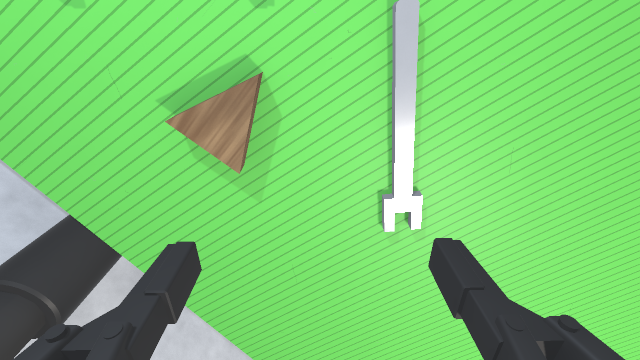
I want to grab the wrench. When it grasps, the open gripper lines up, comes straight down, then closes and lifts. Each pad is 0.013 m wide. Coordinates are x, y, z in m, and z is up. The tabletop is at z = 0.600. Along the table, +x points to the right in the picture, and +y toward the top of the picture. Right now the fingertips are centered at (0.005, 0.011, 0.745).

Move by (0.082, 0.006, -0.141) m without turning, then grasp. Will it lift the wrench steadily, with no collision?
Yes

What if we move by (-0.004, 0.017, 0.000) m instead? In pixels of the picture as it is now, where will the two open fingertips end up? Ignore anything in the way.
(181, 220) and (429, 217)

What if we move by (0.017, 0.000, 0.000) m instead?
(241, 255) and (471, 252)

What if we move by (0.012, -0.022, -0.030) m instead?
(248, 249) and (425, 246)

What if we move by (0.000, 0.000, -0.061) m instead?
(235, 185) and (393, 183)

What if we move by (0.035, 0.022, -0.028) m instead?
(288, 175) and (492, 173)

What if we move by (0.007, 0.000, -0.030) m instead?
(235, 214) and (423, 211)

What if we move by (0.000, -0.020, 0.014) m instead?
(196, 320) and (434, 315)

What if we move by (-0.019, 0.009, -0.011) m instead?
(158, 222) and (379, 219)
